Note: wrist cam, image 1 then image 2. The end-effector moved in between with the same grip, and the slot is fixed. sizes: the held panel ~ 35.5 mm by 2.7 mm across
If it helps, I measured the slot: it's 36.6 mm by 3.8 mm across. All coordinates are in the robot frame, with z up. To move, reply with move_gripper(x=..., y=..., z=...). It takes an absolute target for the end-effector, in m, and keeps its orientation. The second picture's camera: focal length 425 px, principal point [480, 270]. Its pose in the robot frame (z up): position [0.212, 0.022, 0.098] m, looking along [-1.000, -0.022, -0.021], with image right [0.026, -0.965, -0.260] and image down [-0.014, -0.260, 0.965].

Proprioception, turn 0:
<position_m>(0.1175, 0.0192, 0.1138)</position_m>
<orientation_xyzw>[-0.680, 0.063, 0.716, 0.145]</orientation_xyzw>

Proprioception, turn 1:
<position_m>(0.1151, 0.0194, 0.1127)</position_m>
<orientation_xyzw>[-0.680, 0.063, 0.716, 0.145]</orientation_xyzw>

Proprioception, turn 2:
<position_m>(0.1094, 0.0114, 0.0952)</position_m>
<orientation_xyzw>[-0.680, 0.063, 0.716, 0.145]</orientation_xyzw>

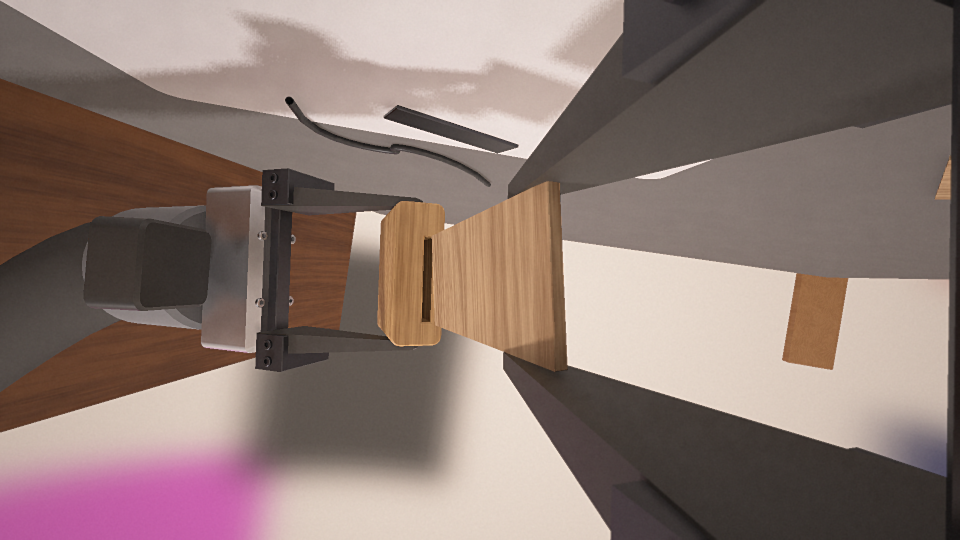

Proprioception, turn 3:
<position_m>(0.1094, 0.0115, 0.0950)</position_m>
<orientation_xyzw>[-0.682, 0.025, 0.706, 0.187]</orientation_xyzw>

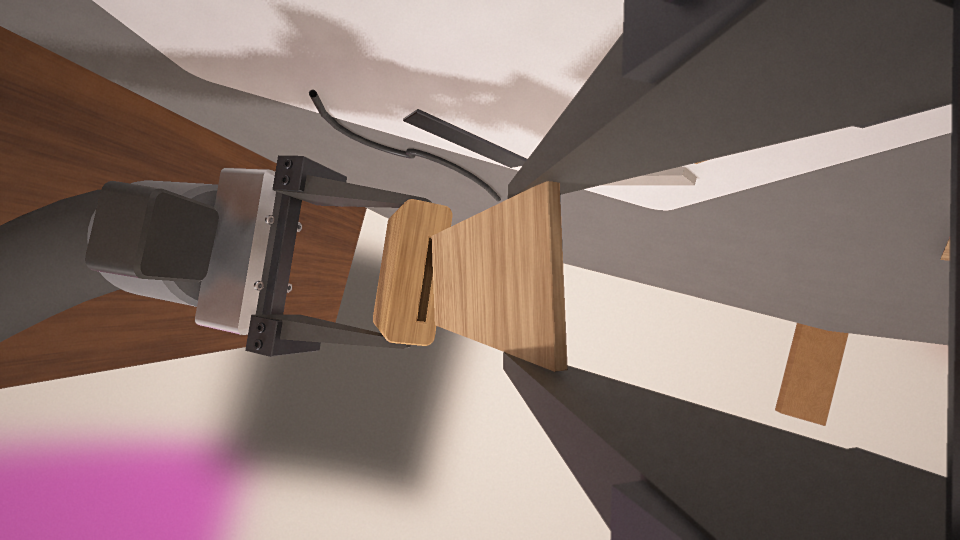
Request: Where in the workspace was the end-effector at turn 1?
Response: (0.1151, 0.0194, 0.1127)
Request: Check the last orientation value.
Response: [-0.682, 0.025, 0.706, 0.187]
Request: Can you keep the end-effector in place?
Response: move_gripper(x=0.1094, y=0.0115, z=0.0950)
